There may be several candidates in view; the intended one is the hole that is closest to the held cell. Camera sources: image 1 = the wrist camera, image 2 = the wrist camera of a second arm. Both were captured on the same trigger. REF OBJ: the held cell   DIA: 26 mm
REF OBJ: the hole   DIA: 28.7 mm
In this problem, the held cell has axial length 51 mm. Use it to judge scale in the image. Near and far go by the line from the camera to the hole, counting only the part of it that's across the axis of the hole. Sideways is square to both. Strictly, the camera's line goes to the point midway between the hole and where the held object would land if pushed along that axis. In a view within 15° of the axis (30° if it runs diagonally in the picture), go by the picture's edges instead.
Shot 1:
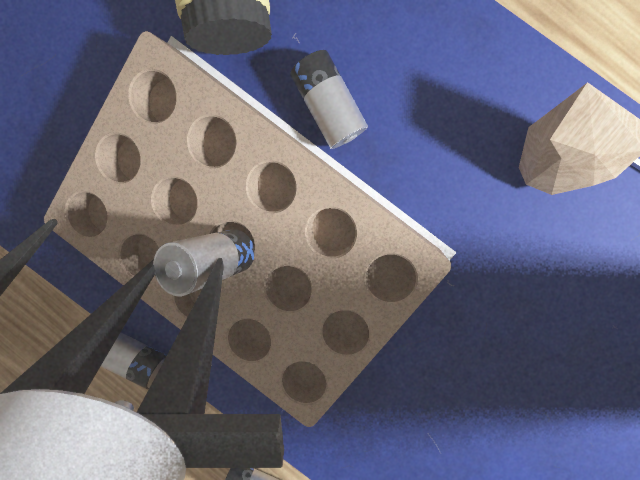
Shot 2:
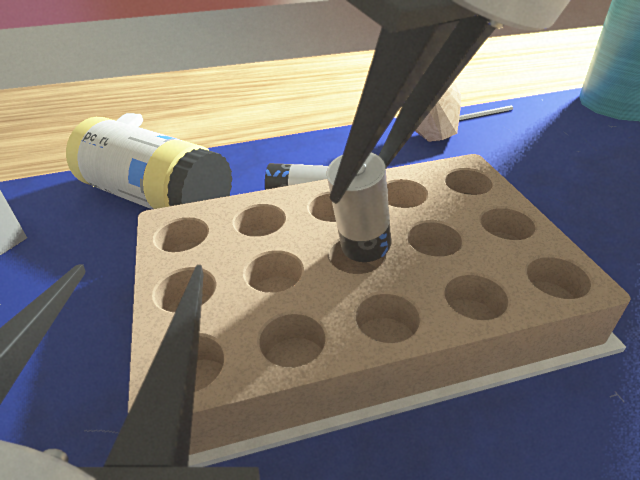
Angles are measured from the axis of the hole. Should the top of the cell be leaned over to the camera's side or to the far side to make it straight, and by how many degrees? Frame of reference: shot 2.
To the far side, 9 degrees.
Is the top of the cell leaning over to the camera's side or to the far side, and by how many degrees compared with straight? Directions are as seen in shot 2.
To the camera's side, 9 degrees.
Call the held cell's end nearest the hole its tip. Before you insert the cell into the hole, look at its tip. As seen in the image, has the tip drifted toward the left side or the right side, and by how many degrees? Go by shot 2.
The right side, 7 degrees
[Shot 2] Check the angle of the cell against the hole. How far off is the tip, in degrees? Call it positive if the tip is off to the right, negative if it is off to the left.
+7°
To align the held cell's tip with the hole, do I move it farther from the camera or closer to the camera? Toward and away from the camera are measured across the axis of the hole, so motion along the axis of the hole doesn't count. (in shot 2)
Closer
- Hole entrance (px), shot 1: (230, 245)
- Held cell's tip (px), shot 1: (235, 250)
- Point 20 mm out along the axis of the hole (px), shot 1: (216, 252)
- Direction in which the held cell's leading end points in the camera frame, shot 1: [0.34, -0.15, 0.93]
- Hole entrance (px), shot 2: (356, 253)
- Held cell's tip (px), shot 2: (366, 242)
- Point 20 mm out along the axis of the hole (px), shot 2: (357, 223)
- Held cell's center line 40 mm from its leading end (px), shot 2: (358, 186)
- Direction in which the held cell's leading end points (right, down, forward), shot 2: [0.16, 0.65, 0.74]
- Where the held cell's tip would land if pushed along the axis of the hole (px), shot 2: (365, 249)
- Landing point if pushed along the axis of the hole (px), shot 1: (239, 249)
